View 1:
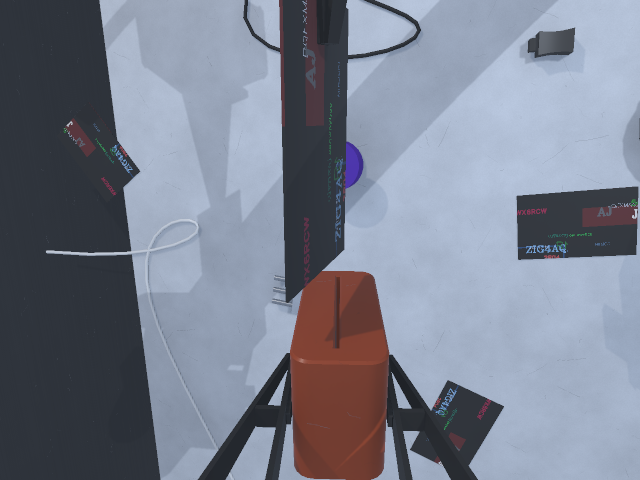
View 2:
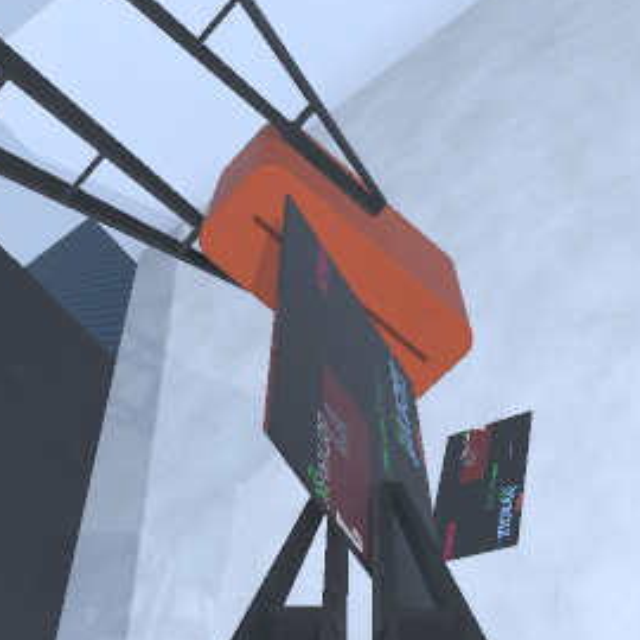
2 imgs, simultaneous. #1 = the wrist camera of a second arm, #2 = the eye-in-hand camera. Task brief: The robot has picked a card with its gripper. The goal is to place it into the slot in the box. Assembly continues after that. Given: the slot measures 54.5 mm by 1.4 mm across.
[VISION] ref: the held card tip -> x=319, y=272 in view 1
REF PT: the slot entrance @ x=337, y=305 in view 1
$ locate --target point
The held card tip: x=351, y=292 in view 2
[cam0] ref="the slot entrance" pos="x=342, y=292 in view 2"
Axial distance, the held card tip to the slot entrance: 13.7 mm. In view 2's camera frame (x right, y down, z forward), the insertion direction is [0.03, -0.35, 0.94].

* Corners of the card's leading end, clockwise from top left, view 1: x=287, y=301, x=341, y=250, x=343, y=251, x=290, y=301
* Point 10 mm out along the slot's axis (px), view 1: x=337, y=279
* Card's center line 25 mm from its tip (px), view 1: x=320, y=199
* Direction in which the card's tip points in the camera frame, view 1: [0.00, 0.96, 0.27]
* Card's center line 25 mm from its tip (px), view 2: x=355, y=350
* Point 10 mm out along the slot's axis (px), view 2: x=342, y=311
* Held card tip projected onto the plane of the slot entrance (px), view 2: x=351, y=267
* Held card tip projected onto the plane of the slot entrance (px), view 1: x=320, y=308

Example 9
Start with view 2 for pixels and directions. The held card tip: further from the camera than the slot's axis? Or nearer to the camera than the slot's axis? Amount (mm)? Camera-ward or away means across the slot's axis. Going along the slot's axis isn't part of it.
6 mm nearer

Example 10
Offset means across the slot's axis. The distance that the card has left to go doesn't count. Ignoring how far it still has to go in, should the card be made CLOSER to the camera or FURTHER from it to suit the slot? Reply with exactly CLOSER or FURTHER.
FURTHER

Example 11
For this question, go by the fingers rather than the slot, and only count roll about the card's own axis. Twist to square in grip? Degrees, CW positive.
+30°

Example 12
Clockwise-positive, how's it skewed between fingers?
-30°

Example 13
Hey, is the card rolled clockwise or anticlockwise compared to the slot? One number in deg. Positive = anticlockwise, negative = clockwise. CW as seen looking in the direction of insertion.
-17

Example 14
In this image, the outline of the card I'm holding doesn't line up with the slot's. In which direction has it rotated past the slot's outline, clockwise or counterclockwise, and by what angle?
Clockwise, 17°.

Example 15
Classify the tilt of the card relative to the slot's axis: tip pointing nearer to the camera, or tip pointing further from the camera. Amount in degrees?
2° nearer

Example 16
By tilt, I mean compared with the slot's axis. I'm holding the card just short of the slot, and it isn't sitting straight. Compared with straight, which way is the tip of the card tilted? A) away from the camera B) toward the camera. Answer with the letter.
B

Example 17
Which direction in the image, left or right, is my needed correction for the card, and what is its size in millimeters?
Left, 2 mm

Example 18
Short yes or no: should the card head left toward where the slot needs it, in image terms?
Yes

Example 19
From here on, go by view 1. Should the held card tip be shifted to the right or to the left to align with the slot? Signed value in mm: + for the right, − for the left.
6
